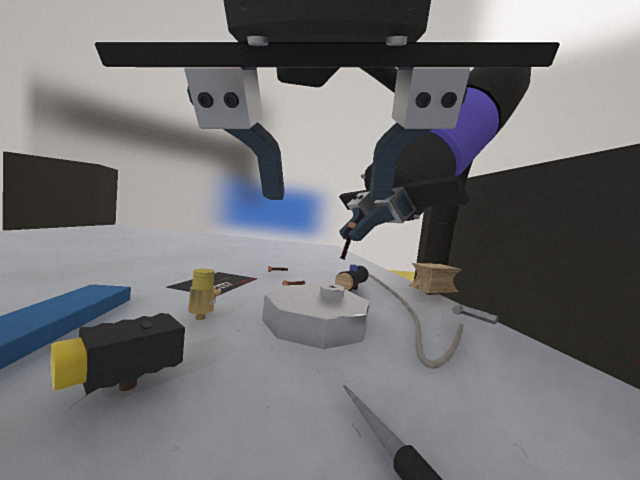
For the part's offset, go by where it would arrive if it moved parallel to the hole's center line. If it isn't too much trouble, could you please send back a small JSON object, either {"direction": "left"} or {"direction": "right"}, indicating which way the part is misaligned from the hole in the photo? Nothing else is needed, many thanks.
{"direction": "right"}
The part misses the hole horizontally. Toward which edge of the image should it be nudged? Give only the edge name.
left
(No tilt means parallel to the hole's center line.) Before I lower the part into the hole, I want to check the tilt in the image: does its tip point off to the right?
No
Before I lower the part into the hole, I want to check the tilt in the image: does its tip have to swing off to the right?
Yes
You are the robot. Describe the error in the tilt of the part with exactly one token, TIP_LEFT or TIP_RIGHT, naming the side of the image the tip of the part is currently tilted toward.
TIP_LEFT
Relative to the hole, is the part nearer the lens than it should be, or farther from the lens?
Nearer
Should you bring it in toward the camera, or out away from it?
Out away from it
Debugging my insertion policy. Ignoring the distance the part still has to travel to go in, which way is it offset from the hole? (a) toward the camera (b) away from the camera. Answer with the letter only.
a
